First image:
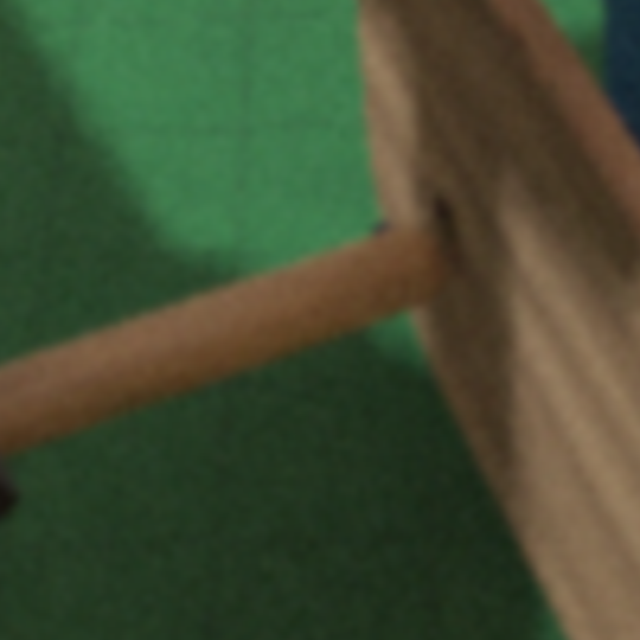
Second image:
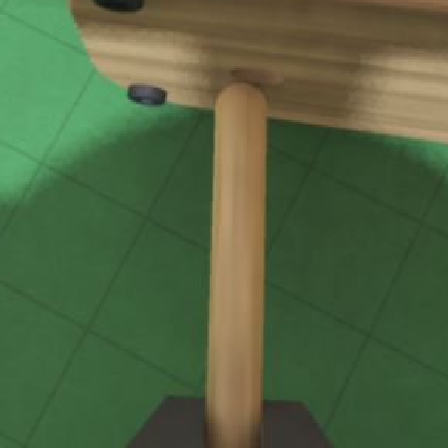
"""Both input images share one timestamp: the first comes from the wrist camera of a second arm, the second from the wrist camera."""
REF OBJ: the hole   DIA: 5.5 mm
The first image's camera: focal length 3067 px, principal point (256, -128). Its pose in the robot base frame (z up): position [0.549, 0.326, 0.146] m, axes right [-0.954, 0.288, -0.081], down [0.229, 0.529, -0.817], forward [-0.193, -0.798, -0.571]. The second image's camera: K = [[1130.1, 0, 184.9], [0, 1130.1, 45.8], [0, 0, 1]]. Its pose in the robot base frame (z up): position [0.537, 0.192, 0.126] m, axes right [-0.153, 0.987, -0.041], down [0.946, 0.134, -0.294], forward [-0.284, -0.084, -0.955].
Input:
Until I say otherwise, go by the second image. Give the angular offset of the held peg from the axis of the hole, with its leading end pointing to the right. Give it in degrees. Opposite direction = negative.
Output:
-7
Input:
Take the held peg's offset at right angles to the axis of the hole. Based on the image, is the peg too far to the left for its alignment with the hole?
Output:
Yes
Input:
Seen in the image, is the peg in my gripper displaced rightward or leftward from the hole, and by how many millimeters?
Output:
Leftward, 1 mm
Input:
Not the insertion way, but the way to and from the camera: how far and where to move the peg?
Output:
3 mm closer to the camera
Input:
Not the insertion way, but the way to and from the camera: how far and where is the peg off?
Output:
3 mm too far from the camera
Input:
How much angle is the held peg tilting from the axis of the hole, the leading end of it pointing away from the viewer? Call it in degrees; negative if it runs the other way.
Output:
0
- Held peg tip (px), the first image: (440, 255)
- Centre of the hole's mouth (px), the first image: (449, 233)
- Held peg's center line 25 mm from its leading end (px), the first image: (68, 388)
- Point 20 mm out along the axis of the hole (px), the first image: (138, 316)
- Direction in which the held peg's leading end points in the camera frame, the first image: [0.91, -0.29, 0.29]
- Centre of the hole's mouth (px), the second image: (256, 76)
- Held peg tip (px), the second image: (241, 83)
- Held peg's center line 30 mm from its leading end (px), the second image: (234, 393)
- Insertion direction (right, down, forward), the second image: [0.15, -0.95, 0.28]
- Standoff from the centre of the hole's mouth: 0 mm
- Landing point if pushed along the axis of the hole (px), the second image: (242, 82)
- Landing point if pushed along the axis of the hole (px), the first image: (443, 254)
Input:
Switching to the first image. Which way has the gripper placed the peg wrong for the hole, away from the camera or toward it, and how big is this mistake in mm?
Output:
Away from the camera, 3 mm.
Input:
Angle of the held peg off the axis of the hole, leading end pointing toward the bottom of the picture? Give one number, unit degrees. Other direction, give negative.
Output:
-4
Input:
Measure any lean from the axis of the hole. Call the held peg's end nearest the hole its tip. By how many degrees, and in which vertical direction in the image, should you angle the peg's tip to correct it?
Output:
4° down
